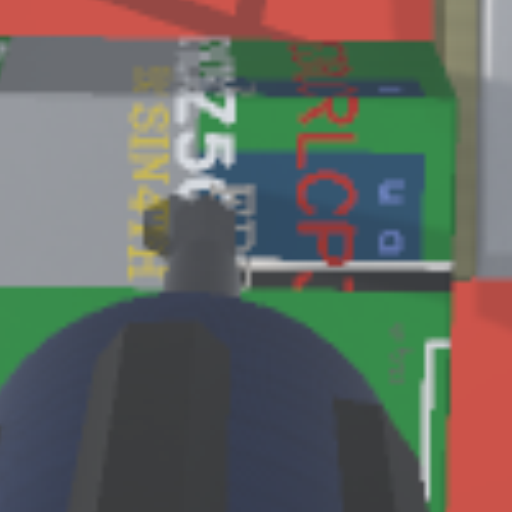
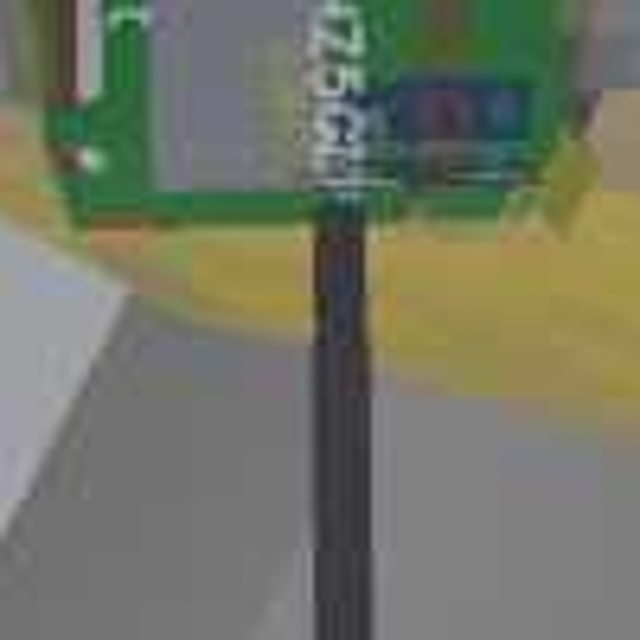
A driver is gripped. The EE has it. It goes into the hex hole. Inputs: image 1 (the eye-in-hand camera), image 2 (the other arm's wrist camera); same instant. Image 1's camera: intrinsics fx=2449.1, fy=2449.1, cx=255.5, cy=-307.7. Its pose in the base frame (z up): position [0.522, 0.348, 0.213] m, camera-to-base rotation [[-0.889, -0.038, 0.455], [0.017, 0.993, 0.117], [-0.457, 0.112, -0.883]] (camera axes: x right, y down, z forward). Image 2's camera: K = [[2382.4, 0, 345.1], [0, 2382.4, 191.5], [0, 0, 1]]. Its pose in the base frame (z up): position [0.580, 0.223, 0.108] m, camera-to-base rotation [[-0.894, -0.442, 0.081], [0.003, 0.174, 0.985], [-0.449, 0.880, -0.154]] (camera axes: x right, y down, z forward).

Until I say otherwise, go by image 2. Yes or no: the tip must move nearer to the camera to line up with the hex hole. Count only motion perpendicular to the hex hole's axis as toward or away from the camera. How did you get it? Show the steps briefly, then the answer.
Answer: Image 2: tip at (338, 208), hex hole at (311, 176)
Image 1: tip at (205, 226), hex hole at (174, 228)
Let g be the gap along the axis, d the offset away from image 2's camera, and s the offset to the right in image 2
s ≈ 2.0 mm
In image 2 it looks 2.5 mm out along the axis: 0.98 g + 0.22 d = 2.5
In image 1 it looks -0.2 mm out along the axis: 0.29 g + 0.96 d - 0.04 s = -0.2
Solving: g = 2.8 mm, d = -1.0 mm
Final answer: no
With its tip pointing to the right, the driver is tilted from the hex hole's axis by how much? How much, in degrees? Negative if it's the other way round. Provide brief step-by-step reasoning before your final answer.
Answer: Tip at (338, 208)
20 mm back along its center line: (341, 474)
If it were straight, that would be at (348, 474)
The difference has a component of 6.5 px to the left
At about 13.61 px/mm, that's 6.5 / 13.61 = 0.5 mm
Its back end leans asin(0.5 / 20) = 1° that way, so its tip points to the right
Final answer: 1
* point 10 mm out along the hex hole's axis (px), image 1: (173, 277)
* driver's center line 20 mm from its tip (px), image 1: (198, 332)
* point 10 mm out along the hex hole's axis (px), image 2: (315, 305)
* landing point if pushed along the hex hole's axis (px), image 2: (337, 172)
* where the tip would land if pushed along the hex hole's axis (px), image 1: (205, 213)
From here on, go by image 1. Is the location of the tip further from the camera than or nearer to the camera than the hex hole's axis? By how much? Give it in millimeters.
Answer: 1.0 mm nearer
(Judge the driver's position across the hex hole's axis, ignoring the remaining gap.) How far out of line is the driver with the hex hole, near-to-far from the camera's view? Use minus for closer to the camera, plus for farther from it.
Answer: -1.0 mm
